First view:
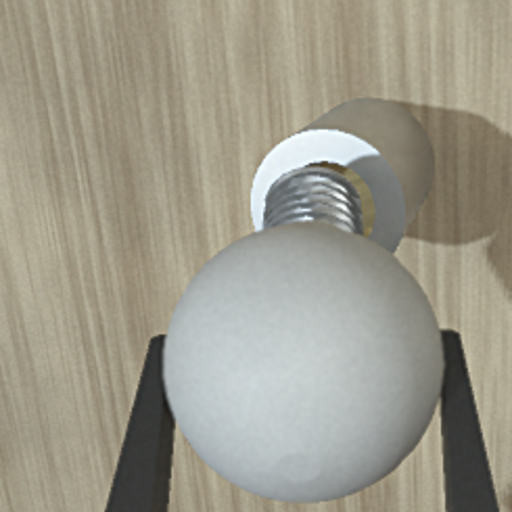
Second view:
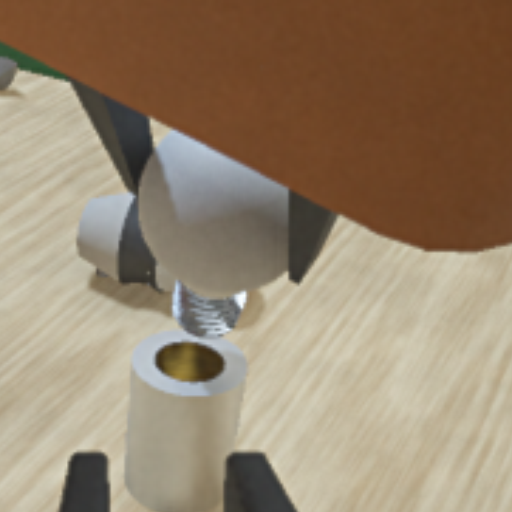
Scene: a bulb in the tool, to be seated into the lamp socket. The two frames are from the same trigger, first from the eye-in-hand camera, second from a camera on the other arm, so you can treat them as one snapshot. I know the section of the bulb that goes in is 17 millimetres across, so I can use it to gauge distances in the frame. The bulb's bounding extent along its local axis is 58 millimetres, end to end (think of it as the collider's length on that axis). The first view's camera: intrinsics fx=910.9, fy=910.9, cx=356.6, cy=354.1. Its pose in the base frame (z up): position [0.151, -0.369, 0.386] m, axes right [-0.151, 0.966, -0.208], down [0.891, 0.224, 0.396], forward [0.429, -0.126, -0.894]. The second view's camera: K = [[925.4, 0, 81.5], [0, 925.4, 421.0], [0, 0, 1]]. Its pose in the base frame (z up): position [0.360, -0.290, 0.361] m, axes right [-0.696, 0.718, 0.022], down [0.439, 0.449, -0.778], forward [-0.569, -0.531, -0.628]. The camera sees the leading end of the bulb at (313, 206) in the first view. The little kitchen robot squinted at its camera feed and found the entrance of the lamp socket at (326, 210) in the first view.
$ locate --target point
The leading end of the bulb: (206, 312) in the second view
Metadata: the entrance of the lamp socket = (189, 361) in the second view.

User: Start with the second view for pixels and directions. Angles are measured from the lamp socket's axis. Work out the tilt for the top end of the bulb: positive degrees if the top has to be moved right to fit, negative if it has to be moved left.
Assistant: -2.5°
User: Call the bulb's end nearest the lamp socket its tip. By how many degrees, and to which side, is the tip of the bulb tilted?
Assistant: 2.5° to the left
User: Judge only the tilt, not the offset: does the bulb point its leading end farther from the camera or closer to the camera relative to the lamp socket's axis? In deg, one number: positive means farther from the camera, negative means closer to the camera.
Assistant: 21.8
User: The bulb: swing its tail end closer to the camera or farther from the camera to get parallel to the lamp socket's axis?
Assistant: Farther
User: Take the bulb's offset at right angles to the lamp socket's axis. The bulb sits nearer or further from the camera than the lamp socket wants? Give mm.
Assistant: Further, 3 mm.
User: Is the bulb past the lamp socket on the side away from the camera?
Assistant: Yes
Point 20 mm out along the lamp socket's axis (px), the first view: (298, 241)
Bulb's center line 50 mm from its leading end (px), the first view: (301, 419)
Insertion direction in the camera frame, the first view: [0.21, -0.40, 0.89]
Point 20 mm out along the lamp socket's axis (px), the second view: (197, 293)
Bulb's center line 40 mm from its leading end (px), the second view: (229, 199)
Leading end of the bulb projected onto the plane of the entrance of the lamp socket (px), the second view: (200, 355)
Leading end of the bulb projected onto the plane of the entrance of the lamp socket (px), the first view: (331, 189)
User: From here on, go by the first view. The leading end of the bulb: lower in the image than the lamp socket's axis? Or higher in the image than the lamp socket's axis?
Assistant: Higher
